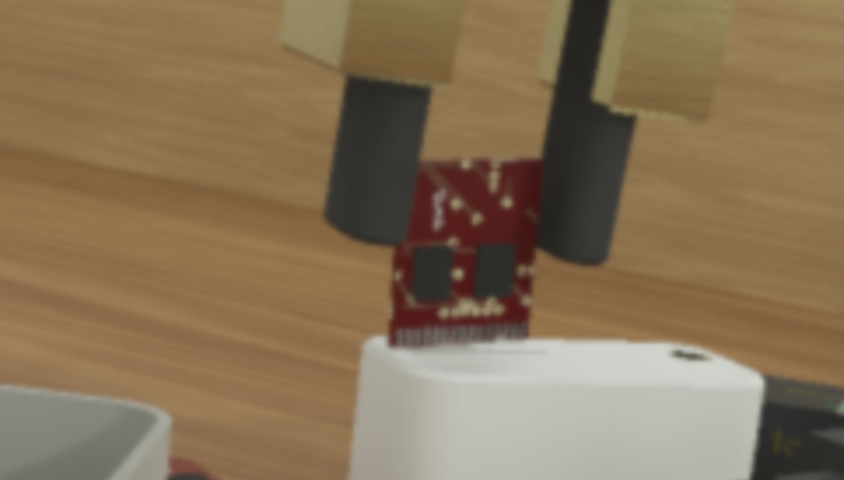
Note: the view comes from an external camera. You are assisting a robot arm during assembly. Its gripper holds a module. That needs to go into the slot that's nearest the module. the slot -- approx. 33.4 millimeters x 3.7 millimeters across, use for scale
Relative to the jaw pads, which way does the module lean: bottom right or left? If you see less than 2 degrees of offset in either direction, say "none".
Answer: Right
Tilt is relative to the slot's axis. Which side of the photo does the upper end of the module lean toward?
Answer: The left.
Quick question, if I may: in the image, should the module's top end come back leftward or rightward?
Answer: It should come back 2.2° rightward.
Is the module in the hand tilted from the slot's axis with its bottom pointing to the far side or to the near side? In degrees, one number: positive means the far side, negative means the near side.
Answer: 5.9
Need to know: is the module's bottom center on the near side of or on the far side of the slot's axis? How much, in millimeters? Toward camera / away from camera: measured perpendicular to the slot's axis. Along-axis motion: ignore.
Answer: Hard to tell from this view: somewhere between 17.0 mm to the near side and 0.0 mm. A closer look or another angle would help.
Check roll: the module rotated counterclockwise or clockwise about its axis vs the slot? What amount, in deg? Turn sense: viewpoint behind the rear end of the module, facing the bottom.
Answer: 0.0 degrees
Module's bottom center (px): [458, 343]
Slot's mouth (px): [477, 350]
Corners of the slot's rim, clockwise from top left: [402, 347], [542, 350], [550, 354], [409, 351]
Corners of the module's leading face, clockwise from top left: [387, 346], [524, 338], [527, 340], [390, 349]
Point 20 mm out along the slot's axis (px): [488, 257]
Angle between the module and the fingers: 7.3 degrees
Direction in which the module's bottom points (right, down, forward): [-0.08, 0.94, 0.34]
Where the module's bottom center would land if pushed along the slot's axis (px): [456, 358]
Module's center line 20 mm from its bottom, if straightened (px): [469, 248]
